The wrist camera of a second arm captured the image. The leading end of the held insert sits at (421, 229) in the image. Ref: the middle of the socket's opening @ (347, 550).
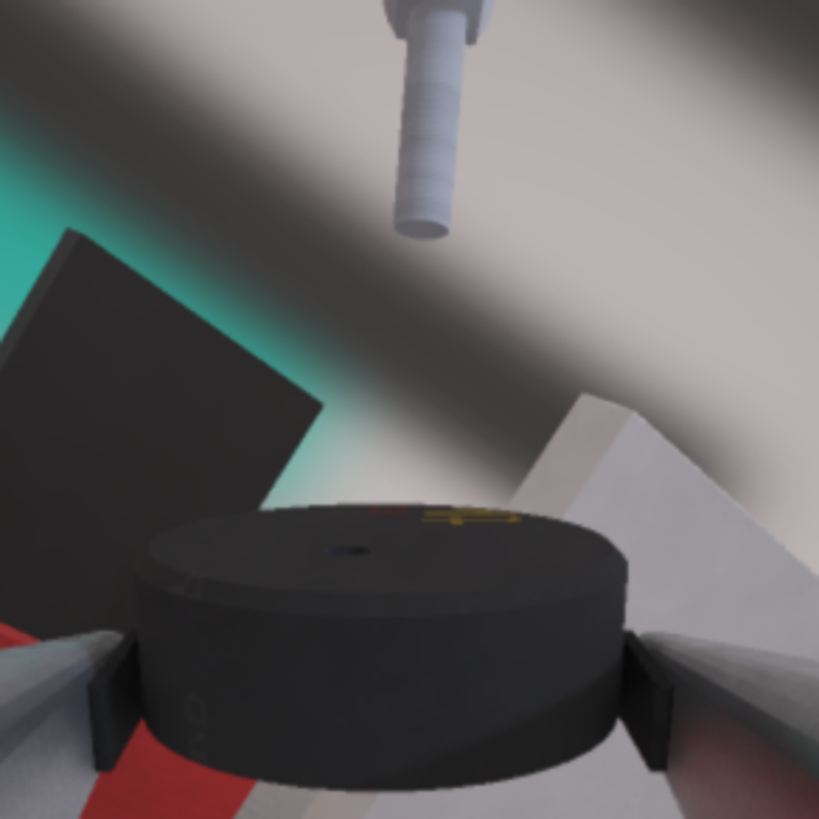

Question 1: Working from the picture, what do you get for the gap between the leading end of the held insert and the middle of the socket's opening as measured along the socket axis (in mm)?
25.6 mm

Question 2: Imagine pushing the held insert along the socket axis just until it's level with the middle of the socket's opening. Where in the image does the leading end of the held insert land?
(417, 625)

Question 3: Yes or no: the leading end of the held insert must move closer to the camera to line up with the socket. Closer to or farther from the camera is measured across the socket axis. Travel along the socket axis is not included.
no

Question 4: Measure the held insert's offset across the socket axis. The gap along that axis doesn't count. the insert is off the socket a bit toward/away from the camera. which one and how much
toward, 25.9 mm

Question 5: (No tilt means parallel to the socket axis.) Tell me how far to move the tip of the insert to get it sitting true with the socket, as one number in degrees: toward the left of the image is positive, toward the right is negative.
-5°

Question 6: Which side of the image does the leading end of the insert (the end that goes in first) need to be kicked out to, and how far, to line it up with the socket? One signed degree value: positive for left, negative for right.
-5°

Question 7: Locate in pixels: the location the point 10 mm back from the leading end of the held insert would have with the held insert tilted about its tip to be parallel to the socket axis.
(423, 50)

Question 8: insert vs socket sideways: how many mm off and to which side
5.5 mm, right

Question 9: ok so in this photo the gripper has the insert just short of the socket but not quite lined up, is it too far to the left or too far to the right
too far to the right

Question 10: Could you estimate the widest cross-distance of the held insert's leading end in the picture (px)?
57 px

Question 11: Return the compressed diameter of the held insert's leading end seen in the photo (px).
21 px

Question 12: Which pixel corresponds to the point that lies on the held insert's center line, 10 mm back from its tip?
(434, 68)

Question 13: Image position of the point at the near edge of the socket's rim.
(346, 555)

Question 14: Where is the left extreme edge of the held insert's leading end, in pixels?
(392, 227)

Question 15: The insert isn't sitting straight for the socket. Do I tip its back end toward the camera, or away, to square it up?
Toward

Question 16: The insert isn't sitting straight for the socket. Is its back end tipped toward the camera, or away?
Away

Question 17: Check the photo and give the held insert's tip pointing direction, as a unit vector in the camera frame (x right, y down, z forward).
[-0.08, 1.00, 0.03]
